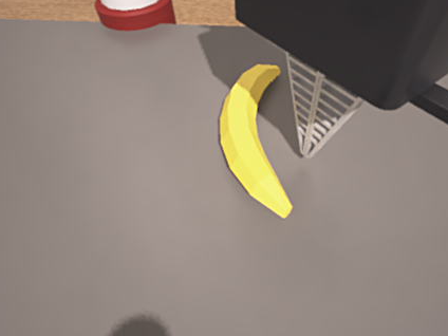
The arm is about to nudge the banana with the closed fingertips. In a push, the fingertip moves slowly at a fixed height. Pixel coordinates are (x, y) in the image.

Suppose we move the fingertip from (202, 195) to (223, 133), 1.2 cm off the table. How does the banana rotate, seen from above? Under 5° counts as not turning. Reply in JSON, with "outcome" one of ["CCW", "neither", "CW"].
{"outcome": "neither"}
